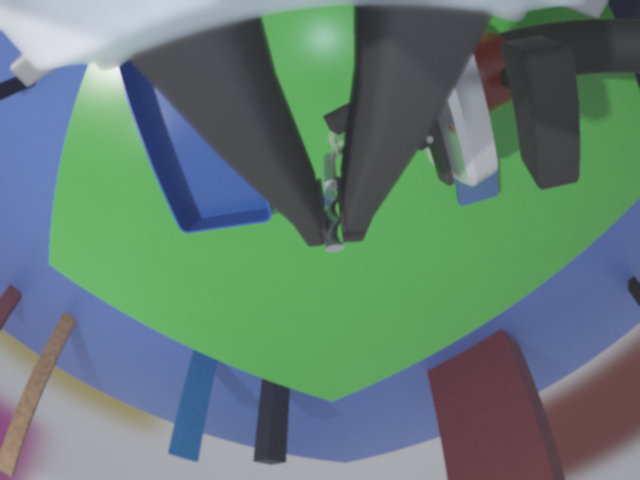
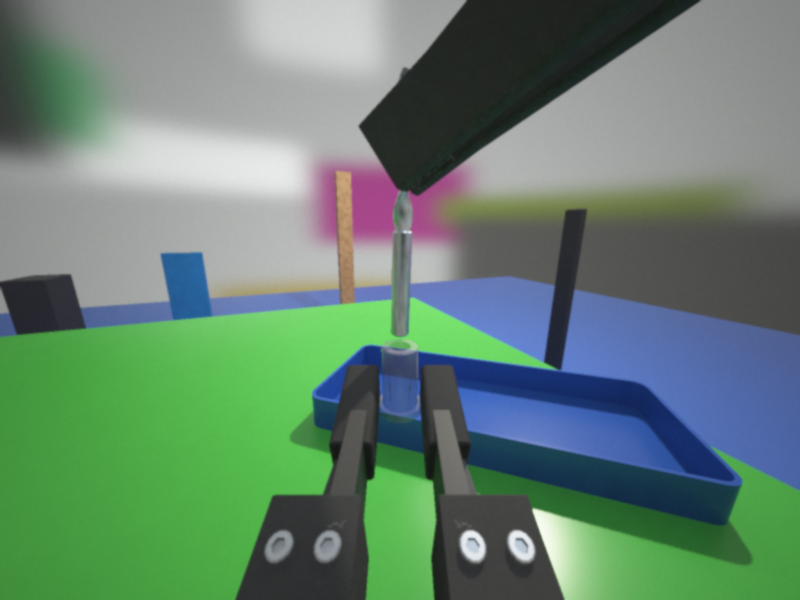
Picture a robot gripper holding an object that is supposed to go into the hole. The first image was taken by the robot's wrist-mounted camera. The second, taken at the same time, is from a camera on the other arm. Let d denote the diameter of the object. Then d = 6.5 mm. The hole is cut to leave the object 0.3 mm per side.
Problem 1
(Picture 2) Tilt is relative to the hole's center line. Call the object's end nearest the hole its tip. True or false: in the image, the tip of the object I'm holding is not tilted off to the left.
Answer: False
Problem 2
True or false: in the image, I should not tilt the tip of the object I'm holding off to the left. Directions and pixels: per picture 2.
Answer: True
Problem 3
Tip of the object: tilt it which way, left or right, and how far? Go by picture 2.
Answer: 2° to the right
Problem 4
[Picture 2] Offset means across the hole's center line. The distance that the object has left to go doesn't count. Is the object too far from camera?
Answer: Yes
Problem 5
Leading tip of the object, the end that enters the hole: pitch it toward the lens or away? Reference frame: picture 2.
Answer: Away
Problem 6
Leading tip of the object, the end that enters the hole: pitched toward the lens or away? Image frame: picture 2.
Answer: Toward the lens
